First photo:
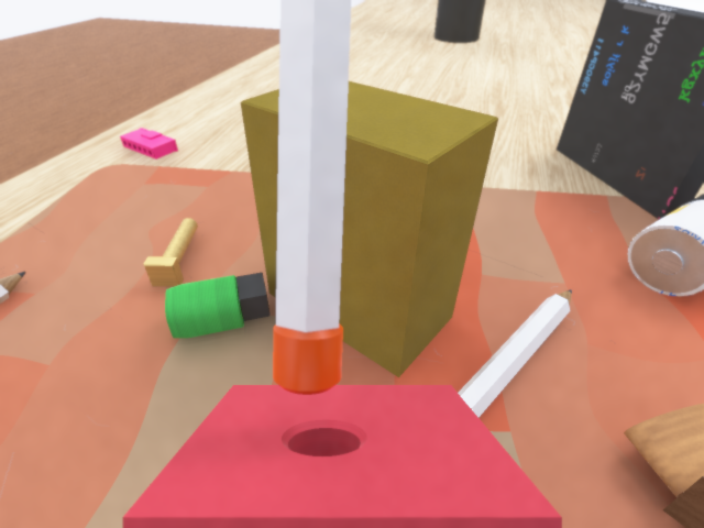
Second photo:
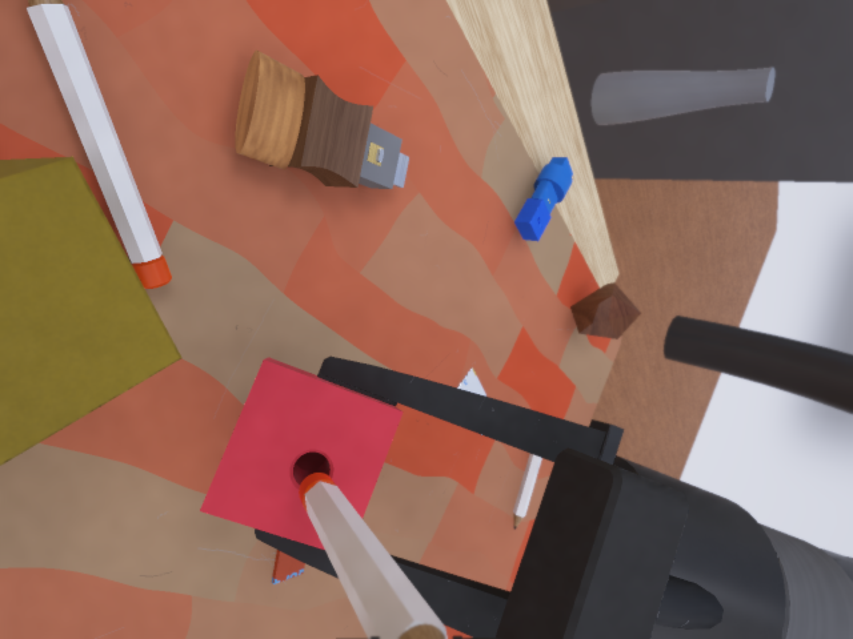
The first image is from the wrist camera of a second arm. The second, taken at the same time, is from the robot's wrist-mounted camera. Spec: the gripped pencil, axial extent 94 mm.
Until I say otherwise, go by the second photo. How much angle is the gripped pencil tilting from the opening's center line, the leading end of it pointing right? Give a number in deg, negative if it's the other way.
-8

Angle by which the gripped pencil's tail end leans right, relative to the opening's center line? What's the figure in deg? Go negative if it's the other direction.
+8

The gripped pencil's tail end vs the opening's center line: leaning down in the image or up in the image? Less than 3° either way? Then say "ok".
ok

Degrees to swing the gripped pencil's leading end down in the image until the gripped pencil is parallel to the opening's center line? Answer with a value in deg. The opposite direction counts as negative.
+1

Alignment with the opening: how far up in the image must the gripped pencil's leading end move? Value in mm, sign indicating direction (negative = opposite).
+3.1

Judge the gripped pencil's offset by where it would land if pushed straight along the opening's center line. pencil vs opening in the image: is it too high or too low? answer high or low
low
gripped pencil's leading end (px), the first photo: [307, 382]
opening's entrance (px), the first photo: [324, 436]
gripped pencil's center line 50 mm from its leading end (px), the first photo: [317, 17]
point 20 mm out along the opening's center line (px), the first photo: [324, 306]
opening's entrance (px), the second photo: [311, 471]
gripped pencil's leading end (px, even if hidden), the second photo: [316, 489]
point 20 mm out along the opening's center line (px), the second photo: [313, 489]
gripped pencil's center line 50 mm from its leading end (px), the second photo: [361, 562]
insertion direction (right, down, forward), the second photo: [-0.22, 0.04, 0.97]
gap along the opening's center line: 9.0 mm
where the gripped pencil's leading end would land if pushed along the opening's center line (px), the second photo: [315, 481]
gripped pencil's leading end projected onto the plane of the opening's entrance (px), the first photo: [307, 442]
